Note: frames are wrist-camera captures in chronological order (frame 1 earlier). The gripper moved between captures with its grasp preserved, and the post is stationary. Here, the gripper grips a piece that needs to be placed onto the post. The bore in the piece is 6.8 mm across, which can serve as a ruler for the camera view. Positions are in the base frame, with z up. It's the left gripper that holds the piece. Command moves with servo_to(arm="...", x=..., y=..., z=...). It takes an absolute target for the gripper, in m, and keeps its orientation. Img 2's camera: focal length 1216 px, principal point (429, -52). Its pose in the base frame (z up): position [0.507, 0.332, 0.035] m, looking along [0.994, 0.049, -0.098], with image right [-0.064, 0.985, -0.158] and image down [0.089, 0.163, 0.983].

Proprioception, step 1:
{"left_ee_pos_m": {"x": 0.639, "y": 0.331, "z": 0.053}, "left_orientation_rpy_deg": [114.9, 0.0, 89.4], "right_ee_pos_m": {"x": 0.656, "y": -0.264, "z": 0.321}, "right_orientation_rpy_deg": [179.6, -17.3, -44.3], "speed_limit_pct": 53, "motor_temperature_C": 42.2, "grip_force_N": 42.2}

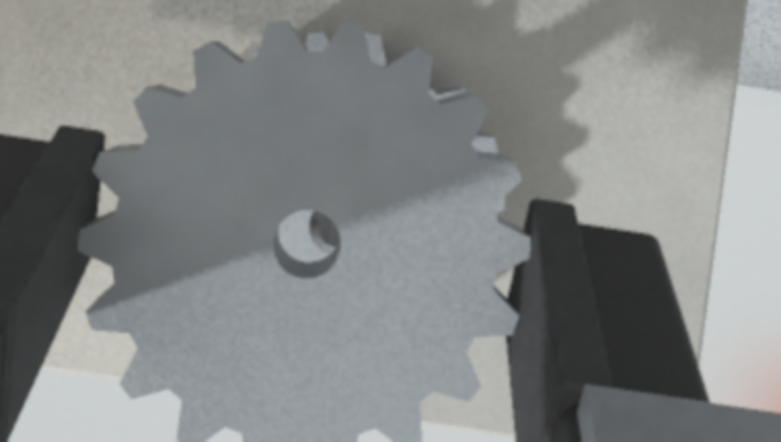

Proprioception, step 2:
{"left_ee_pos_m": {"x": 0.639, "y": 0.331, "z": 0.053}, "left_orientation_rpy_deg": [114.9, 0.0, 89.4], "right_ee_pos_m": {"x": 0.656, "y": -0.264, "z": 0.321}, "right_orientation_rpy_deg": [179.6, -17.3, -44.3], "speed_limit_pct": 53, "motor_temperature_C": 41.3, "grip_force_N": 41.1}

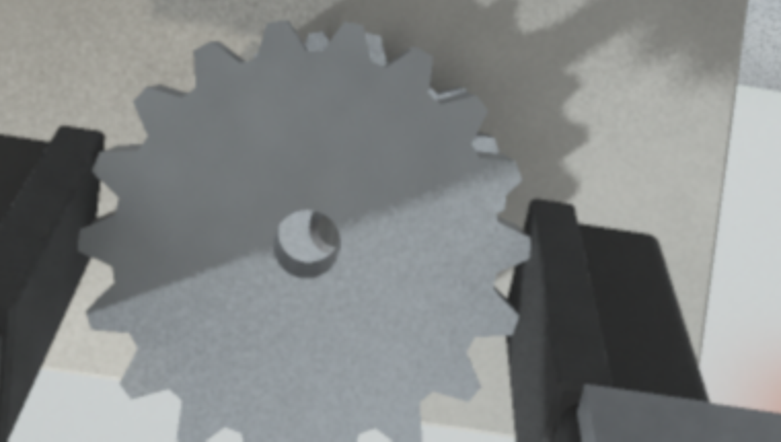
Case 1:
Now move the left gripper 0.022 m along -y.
servo_to(arm="left", x=0.639, y=0.309, z=0.053)
